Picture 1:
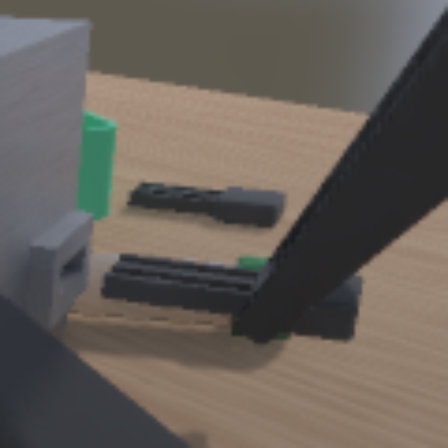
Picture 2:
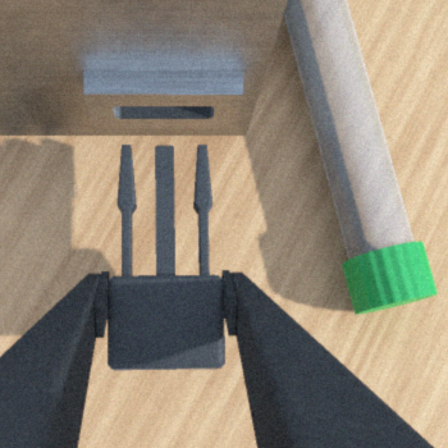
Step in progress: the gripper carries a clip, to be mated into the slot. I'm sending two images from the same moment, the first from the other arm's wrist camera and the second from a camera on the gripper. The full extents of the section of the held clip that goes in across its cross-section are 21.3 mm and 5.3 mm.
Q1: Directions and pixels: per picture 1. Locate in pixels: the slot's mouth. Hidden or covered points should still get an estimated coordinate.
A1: [72, 269]
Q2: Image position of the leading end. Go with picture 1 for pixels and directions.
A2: [111, 274]
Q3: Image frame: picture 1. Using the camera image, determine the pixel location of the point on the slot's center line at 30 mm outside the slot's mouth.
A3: [212, 288]
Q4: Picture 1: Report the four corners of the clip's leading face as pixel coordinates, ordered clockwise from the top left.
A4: [122, 252], [120, 274], [100, 297], [102, 274]
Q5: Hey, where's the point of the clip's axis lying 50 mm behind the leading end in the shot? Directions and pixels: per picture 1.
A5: [358, 307]
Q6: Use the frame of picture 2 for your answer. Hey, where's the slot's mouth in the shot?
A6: [164, 112]
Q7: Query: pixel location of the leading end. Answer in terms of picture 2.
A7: [164, 148]
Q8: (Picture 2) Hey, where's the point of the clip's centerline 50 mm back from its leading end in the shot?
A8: [166, 369]
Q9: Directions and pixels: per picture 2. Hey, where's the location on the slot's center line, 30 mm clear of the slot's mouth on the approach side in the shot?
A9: [165, 240]
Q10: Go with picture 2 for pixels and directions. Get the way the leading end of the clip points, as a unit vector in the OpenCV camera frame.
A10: [-0.02, -0.99, 0.13]
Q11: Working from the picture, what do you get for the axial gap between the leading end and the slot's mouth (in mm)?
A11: 8.7 mm
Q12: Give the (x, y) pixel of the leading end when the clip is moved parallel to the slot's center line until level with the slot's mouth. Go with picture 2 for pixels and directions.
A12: [164, 112]
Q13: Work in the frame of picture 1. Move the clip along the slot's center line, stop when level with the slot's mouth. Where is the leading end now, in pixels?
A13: [72, 269]
